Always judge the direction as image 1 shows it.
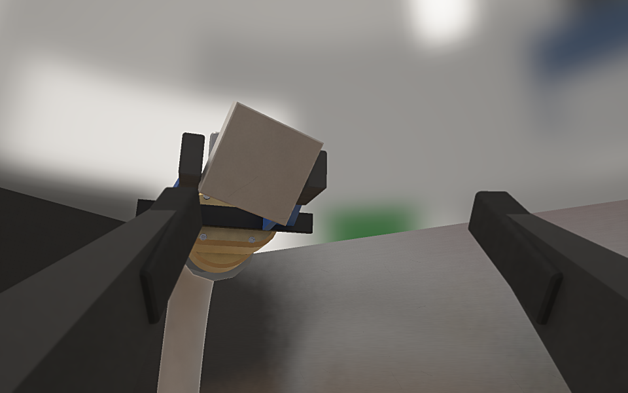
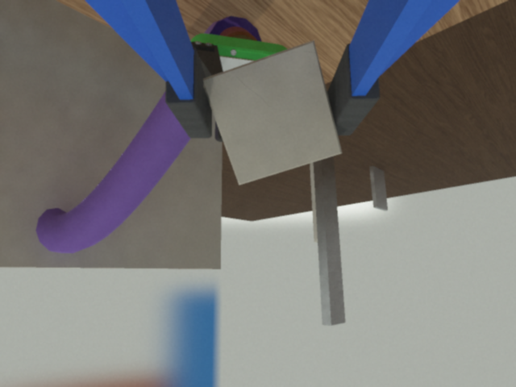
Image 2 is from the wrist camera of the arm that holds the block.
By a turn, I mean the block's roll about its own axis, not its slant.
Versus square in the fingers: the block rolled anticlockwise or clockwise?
clockwise
